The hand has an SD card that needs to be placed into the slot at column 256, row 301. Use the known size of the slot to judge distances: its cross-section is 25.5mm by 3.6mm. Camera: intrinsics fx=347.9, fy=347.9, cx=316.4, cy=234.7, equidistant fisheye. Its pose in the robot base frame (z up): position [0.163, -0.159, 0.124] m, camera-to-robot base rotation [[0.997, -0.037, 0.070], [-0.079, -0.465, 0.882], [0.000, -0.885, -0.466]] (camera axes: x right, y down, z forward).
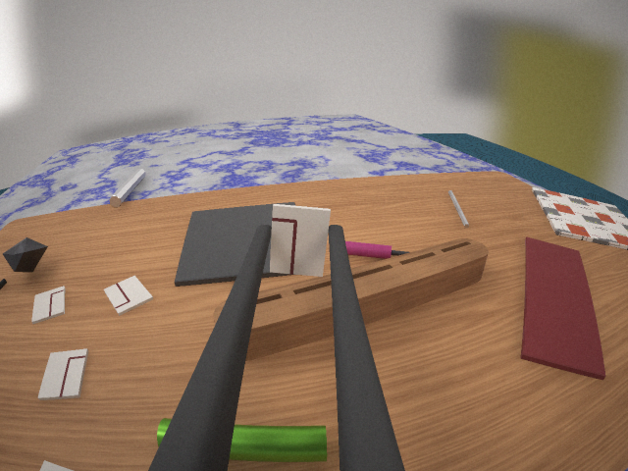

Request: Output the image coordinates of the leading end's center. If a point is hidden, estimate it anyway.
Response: (296, 273)
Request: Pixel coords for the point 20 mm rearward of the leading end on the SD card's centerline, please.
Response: (299, 233)
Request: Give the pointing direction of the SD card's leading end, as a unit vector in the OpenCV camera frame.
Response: [-0.10, 0.91, 0.40]
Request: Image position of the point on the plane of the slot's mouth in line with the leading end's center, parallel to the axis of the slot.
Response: (297, 300)
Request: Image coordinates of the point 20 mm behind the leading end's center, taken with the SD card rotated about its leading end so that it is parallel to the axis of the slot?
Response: (294, 234)
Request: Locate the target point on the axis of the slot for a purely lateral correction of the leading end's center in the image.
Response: (253, 275)
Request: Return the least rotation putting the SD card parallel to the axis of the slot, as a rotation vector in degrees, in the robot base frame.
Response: [3, -6, 0]
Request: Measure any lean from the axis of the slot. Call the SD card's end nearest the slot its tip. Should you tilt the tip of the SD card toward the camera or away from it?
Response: away
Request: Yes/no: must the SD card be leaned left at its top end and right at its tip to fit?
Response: yes
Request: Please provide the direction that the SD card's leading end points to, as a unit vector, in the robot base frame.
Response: [-0.10, -0.06, -0.99]
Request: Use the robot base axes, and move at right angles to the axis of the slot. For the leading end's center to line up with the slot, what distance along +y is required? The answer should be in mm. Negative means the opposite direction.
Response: -0.4
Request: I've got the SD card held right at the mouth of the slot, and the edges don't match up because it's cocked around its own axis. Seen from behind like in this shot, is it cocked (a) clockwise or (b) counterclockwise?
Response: a
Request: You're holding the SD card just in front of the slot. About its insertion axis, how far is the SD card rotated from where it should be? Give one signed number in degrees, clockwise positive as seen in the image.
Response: +24°
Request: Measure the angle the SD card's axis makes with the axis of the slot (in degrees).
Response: 7
